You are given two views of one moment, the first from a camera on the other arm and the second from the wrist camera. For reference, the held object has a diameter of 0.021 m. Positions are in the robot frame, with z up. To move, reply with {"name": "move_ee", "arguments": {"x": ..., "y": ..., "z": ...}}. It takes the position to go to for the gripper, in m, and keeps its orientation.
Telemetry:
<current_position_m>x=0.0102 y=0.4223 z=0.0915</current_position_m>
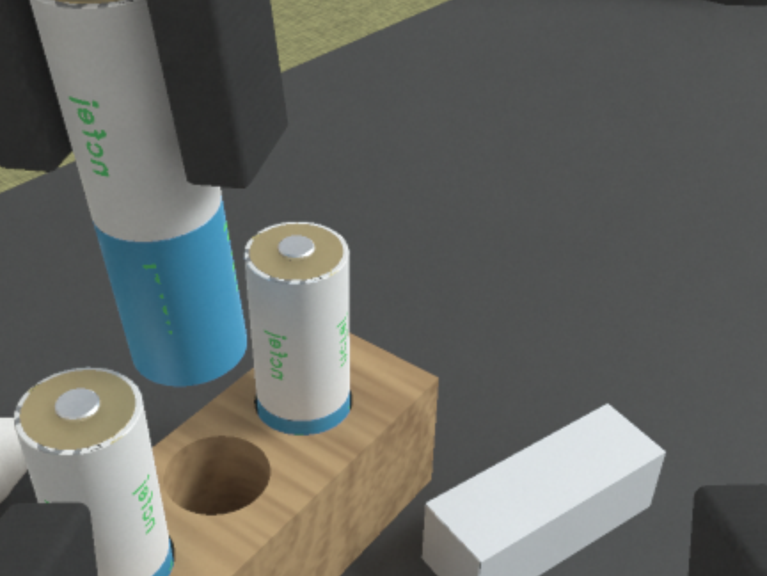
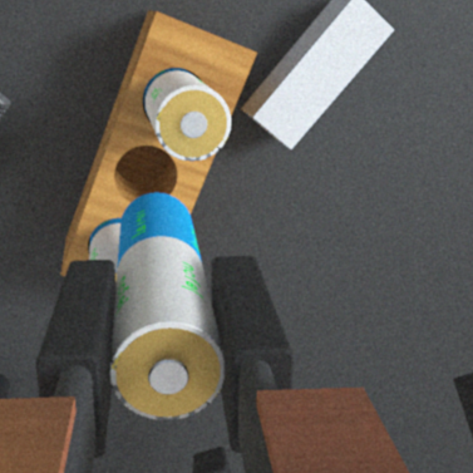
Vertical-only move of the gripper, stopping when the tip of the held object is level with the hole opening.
{"name": "move_ee", "arguments": {"x": 0.0102, "y": 0.4223, "z": 0.0524}}
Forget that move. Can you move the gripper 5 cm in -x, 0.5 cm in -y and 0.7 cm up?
{"name": "move_ee", "arguments": {"x": -0.0398, "y": 0.4173, "z": 0.0985}}
